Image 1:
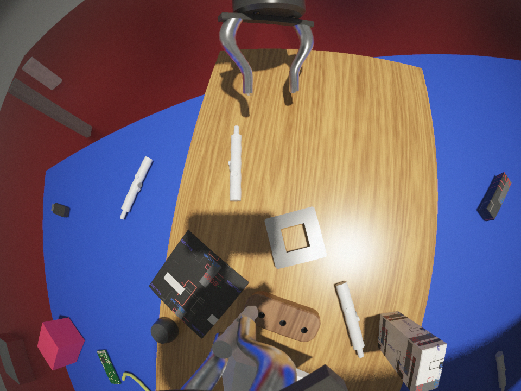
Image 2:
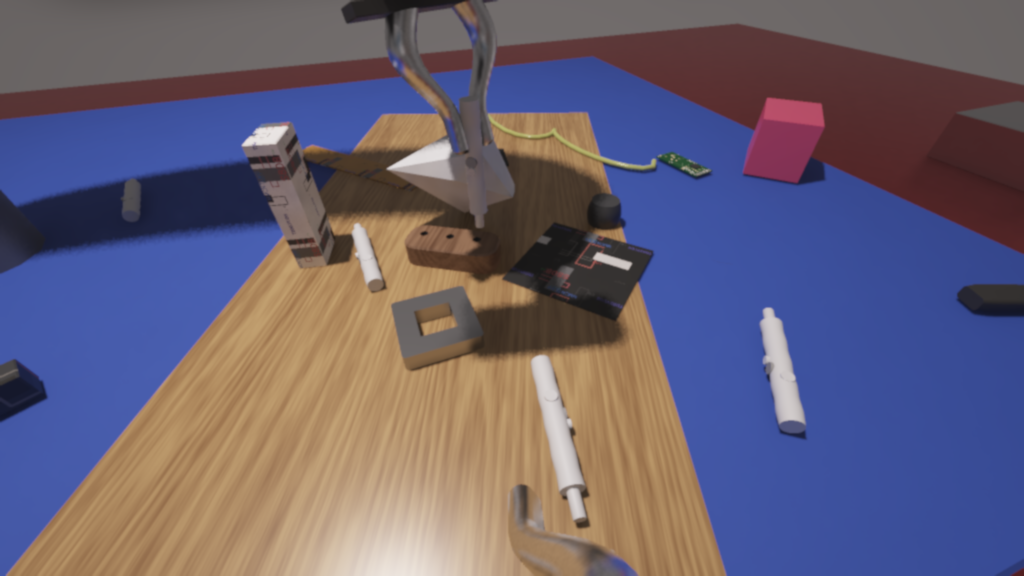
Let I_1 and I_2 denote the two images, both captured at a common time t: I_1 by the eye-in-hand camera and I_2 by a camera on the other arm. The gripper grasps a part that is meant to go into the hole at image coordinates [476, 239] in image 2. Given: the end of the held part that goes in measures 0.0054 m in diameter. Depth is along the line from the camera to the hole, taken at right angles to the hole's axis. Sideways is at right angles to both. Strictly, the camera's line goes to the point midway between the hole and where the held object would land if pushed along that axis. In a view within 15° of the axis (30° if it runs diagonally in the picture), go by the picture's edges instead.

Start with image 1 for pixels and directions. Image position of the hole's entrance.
(261, 315)

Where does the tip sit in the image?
(254, 308)

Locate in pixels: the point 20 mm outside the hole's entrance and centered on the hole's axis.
(257, 322)

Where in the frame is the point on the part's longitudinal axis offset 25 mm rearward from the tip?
(246, 318)

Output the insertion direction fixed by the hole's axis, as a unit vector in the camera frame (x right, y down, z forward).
[0.17, 0.20, 0.96]

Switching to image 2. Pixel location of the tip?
(480, 225)

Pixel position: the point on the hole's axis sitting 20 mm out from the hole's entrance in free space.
(474, 214)

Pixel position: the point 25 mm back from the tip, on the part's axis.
(476, 190)

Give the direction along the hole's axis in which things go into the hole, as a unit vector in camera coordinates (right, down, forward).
[0.02, 0.75, 0.66]

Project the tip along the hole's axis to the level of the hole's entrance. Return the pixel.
(481, 247)

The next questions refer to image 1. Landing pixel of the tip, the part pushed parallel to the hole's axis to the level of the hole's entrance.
(258, 303)

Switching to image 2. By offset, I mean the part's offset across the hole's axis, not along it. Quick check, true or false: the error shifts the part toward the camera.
True

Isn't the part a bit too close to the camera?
Yes
